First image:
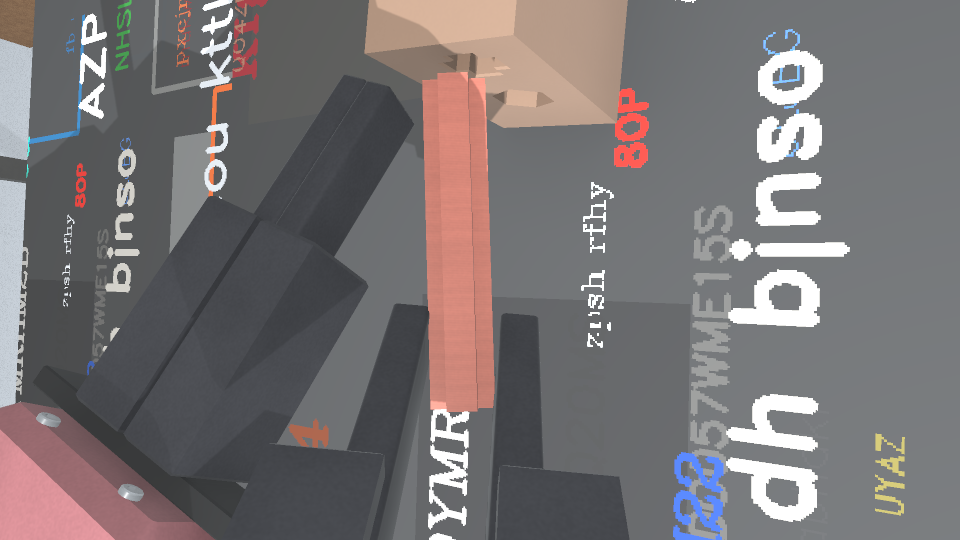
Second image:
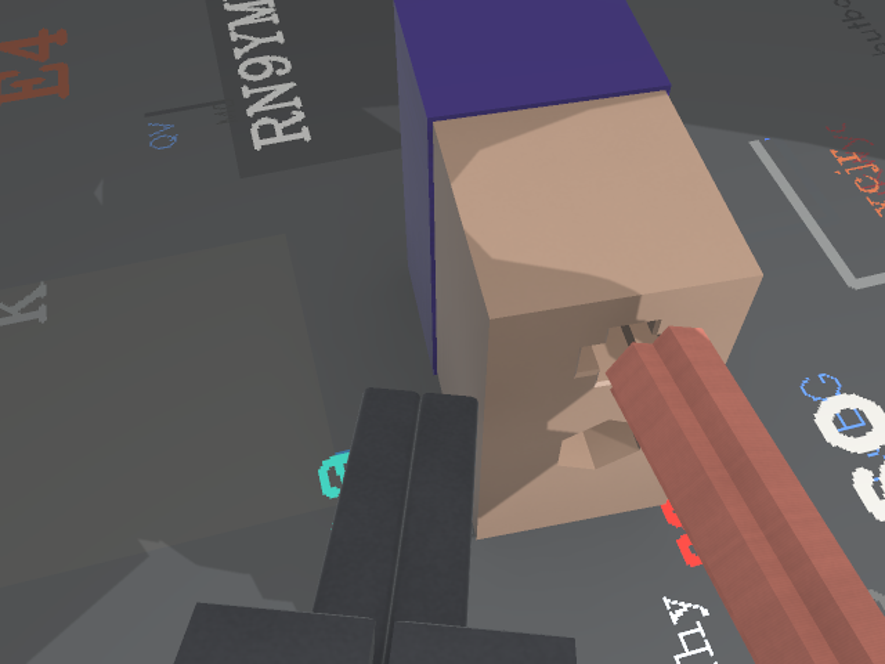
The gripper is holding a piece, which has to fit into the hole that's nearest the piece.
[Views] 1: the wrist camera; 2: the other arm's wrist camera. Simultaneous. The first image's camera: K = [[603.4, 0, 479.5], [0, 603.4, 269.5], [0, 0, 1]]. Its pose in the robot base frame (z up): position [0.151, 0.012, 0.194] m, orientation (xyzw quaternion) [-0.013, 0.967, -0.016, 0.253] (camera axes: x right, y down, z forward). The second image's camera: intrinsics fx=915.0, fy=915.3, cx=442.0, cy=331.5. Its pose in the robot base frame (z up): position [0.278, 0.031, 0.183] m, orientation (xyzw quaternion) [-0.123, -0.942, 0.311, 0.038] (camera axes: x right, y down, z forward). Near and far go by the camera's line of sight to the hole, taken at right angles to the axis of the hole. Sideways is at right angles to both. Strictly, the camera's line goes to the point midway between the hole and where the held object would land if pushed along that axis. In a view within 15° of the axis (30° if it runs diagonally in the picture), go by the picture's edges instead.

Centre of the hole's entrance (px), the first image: (474, 65)
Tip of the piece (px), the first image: (454, 84)
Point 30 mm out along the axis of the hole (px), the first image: (463, 183)
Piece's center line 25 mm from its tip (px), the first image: (457, 186)
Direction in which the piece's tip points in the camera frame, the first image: [-0.03, -1.00, 0.05]
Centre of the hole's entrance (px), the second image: (626, 354)
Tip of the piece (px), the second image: (655, 359)
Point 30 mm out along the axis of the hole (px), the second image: (692, 525)
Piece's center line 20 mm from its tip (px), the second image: (721, 474)
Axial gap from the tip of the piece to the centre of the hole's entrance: 7 mm
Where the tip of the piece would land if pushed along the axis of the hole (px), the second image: (639, 320)
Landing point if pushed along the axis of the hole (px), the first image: (457, 53)
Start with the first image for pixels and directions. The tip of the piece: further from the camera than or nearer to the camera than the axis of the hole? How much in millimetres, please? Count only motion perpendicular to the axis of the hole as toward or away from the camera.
8 mm nearer
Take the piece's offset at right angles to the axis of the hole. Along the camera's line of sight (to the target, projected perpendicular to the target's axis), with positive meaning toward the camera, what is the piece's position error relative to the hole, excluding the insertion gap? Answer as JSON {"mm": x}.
{"mm": 8}
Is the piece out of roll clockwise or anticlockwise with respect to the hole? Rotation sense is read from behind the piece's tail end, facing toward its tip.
Clockwise
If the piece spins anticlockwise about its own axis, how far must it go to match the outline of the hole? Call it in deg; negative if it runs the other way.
+28
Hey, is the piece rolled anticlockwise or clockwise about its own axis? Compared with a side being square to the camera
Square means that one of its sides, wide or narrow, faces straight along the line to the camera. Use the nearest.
Anticlockwise
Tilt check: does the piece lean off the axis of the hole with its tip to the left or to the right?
Left
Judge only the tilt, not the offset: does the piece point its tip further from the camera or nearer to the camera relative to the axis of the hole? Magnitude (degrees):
4° further
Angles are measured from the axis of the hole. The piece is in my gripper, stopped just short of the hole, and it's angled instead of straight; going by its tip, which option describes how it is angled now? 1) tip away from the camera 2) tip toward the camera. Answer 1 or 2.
1
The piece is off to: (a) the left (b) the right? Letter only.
a
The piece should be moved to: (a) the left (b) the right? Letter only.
b
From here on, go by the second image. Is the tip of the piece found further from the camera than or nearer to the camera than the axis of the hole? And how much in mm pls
8 mm nearer
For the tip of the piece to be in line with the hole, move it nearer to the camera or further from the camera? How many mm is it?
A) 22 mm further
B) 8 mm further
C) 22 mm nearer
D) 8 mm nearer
B
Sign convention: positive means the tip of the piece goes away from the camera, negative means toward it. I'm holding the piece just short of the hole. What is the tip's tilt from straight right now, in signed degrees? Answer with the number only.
-3
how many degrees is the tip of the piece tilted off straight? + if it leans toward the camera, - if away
+3°
